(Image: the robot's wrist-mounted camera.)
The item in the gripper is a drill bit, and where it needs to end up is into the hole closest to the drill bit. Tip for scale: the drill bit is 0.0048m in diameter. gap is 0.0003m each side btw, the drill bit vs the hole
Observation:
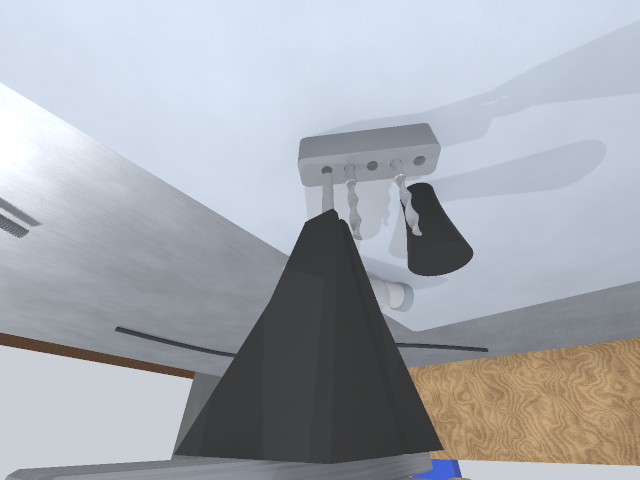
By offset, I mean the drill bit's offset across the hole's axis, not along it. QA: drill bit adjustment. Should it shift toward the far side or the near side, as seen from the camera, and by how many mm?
Far side, 2.4 mm
